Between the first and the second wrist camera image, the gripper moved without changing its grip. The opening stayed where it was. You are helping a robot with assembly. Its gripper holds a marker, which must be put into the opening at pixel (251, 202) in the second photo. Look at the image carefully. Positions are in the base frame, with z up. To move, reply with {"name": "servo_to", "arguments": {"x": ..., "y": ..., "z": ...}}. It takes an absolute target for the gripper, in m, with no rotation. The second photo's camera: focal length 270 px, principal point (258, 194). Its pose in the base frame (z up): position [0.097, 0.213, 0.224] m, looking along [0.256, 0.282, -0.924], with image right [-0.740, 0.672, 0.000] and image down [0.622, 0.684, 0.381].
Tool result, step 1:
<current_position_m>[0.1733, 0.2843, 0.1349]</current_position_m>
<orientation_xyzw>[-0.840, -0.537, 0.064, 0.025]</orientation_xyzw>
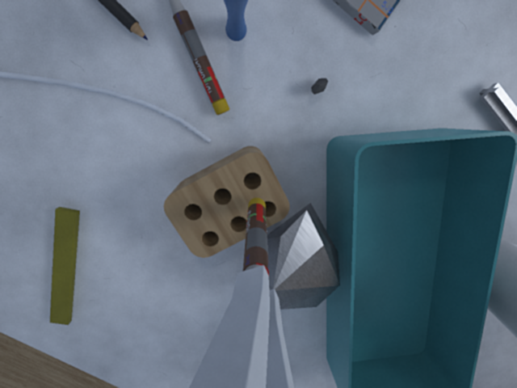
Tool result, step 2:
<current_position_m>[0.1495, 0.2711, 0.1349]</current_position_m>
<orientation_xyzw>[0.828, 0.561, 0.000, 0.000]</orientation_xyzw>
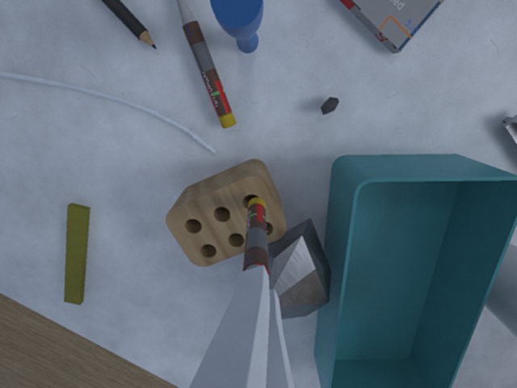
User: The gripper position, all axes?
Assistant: [0.1495, 0.2711, 0.1349]
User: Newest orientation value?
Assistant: [0.828, 0.561, 0.000, 0.000]
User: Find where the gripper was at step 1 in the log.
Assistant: [0.1733, 0.2843, 0.1349]
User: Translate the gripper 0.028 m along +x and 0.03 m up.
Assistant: {"name": "servo_to", "arguments": {"x": 0.1775, "y": 0.2711, "z": 0.1649}}
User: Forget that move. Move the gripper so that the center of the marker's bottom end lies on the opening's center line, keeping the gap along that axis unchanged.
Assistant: {"name": "servo_to", "arguments": {"x": 0.1532, "y": 0.2696, "z": 0.1349}}
